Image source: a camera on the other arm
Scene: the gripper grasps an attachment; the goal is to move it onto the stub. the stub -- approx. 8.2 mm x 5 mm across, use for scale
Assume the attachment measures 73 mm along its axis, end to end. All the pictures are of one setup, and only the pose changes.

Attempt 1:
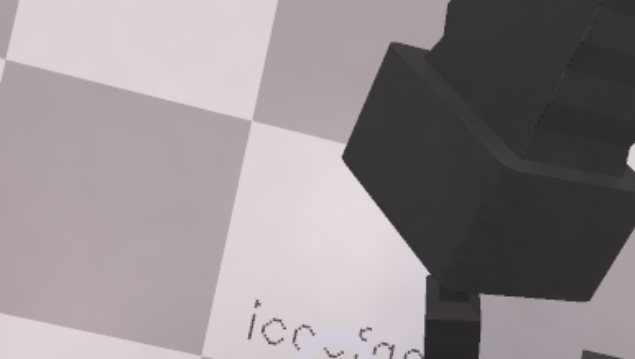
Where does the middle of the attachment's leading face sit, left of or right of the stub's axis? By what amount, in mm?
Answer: right, 1 mm
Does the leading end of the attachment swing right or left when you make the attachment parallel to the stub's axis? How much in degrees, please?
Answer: right, 22 degrees
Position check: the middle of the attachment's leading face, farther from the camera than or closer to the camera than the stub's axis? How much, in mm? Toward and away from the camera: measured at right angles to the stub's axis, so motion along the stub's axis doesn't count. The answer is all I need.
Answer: closer, 2 mm
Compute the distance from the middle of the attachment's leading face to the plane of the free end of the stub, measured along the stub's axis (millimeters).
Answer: 7 mm

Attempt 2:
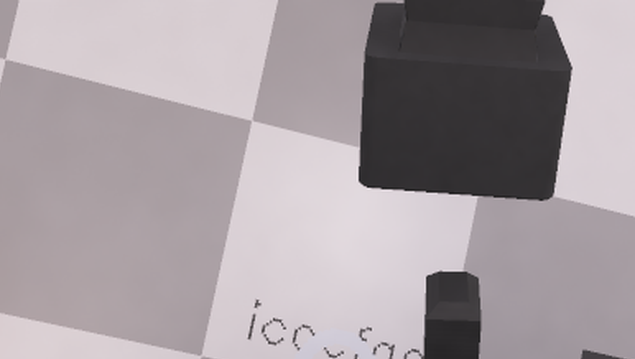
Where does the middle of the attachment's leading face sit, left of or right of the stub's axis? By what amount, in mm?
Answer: left, 1 mm
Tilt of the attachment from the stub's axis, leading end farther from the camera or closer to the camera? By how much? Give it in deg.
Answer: closer, 3 degrees
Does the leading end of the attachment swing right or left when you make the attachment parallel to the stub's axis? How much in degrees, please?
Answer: right, 2 degrees
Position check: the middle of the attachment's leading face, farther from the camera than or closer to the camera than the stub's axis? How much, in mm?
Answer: farther, 8 mm
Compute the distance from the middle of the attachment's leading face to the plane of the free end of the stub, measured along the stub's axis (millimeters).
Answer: 9 mm
